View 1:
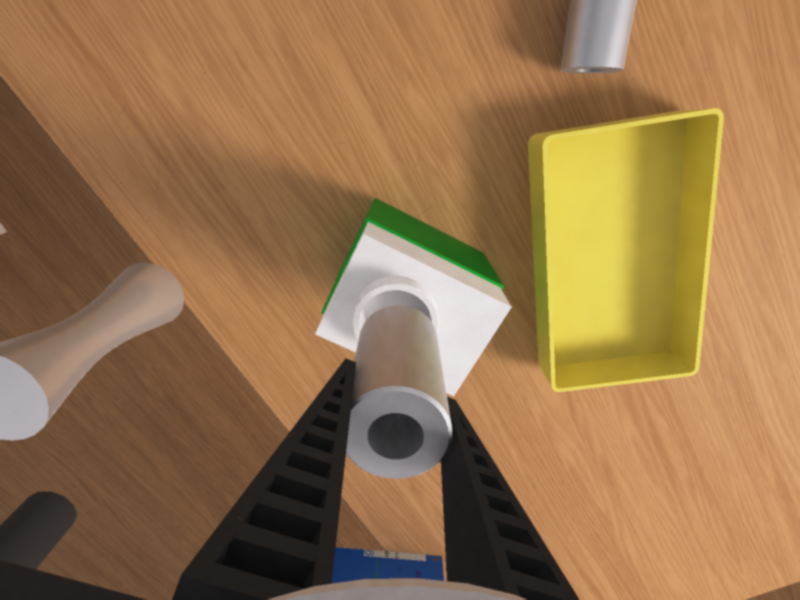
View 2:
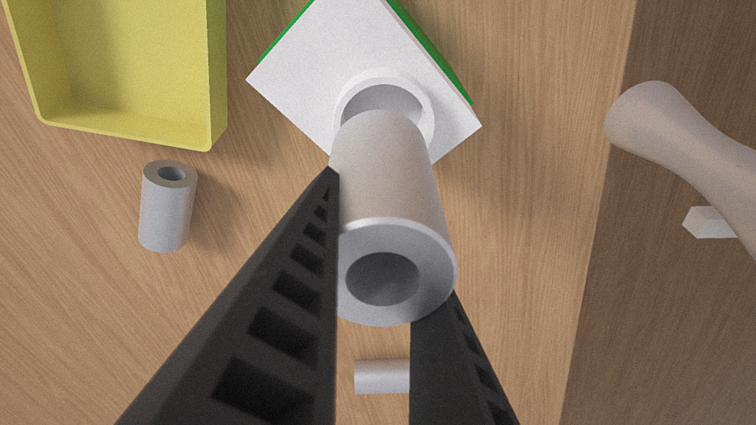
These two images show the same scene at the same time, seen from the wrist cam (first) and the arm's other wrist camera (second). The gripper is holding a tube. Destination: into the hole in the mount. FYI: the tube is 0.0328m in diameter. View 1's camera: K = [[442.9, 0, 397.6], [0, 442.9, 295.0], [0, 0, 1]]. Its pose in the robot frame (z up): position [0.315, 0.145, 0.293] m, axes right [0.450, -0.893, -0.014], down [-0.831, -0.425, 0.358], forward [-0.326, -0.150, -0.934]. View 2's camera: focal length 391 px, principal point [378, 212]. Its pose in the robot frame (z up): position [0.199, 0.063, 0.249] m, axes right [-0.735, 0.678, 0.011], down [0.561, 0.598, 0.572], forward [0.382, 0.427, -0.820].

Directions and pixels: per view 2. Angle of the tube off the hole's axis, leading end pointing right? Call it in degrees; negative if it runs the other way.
0
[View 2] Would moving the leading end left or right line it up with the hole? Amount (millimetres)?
Right, 2 mm
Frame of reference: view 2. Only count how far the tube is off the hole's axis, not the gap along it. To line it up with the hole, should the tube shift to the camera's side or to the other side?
the camera's side
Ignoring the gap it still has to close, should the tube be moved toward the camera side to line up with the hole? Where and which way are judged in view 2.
Yes
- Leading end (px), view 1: [398, 341]
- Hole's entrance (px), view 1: [395, 324]
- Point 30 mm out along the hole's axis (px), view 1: [394, 355]
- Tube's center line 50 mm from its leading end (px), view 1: [396, 415]
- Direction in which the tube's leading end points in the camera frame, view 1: [0.01, -0.36, 0.93]
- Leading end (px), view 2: [379, 155]
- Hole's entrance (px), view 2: [383, 127]
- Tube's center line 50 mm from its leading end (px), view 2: [382, 250]
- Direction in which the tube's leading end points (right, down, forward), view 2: [-0.01, -0.57, 0.82]
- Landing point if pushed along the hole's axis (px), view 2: [378, 130]
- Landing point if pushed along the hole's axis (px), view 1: [399, 320]
